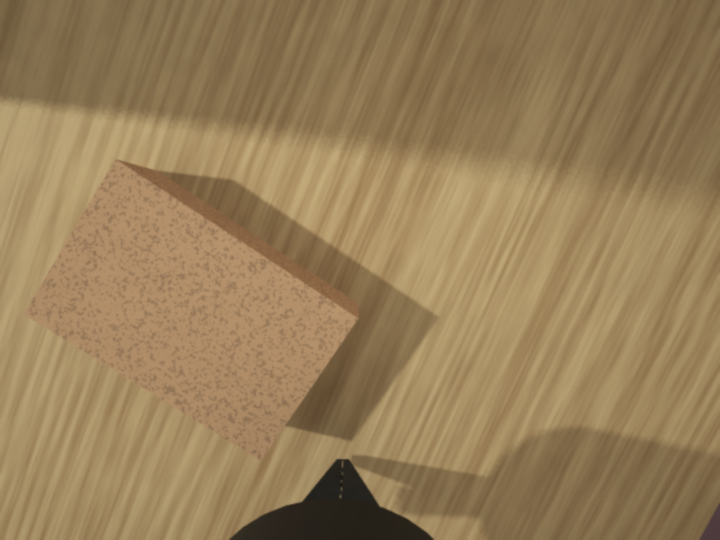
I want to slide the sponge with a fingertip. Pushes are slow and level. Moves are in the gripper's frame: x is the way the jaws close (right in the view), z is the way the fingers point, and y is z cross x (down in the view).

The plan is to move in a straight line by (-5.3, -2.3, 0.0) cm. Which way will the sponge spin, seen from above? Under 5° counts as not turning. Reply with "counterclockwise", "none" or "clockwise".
clockwise

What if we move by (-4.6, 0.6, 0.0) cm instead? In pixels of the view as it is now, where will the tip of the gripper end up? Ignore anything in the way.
(225, 475)

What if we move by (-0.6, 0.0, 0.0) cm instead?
(326, 462)
